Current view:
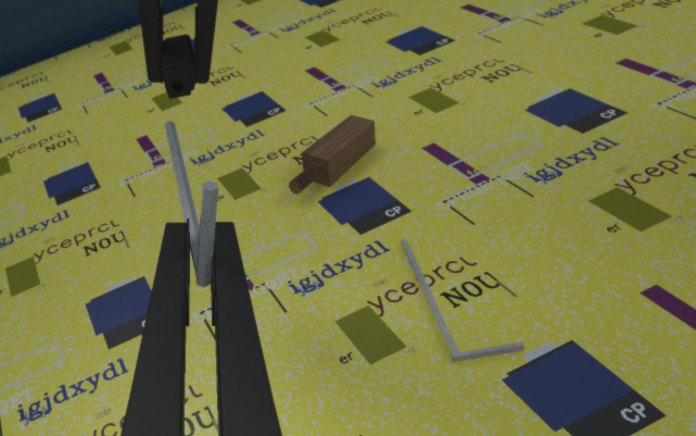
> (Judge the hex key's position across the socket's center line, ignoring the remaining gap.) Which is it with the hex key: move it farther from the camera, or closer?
Move it closer to the camera, 1.8 mm.
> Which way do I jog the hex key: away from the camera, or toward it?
toward
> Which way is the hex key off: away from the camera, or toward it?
away
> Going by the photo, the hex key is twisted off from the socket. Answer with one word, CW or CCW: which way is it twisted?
CW
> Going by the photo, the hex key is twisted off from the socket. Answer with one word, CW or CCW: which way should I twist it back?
CCW
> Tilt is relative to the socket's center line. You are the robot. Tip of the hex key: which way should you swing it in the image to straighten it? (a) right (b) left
a
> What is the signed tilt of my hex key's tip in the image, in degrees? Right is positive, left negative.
-8°
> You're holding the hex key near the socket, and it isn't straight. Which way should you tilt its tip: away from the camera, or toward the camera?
toward
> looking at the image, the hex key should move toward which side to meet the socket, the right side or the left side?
the right side
